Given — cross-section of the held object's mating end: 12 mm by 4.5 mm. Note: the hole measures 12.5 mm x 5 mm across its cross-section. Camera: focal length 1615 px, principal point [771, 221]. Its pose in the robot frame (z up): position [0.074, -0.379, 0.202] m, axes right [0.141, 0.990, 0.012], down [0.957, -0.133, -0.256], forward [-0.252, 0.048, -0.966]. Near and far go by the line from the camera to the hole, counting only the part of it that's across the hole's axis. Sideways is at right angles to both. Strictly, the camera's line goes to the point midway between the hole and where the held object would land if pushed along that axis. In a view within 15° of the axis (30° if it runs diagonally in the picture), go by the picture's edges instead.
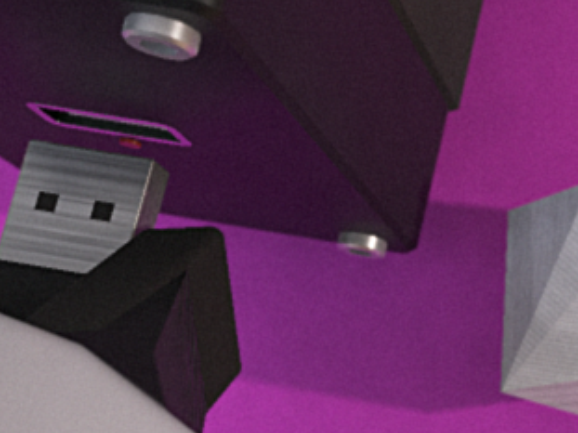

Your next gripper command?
It's lined up and straight, so push it straight in.
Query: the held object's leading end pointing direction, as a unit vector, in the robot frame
[-0.95, 0.30, 0.00]
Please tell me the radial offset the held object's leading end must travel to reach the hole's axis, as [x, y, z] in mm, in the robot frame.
[0.0, 0.0, -0.1]
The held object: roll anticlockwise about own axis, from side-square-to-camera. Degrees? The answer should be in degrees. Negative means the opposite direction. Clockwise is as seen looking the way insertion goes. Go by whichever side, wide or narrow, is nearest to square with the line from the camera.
+24.9
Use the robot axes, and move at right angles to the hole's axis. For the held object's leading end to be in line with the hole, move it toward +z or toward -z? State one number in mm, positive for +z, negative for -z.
-0.1
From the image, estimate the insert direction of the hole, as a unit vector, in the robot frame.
[-0.95, 0.30, 0.00]
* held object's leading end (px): [100, 155]
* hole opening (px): [110, 124]
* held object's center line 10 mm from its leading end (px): [71, 256]
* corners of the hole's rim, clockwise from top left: [35, 105], [164, 126], [183, 142], [57, 122]
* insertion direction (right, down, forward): [0.16, -0.95, 0.25]
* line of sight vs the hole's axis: 76.9 degrees
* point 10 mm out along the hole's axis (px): [81, 224]
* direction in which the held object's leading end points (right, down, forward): [0.16, -0.95, 0.26]
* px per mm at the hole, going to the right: 11.4
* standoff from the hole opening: 3.2 mm
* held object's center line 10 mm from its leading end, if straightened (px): [71, 256]
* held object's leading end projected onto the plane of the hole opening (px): [109, 124]
